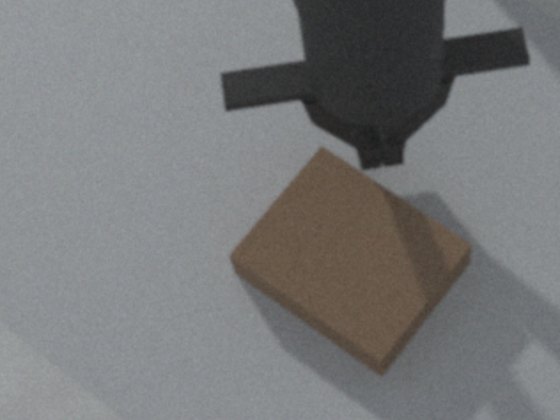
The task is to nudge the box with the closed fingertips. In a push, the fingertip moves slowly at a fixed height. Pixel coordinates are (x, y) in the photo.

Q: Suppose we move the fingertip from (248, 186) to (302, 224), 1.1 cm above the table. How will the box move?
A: It slides along with almost no turn.
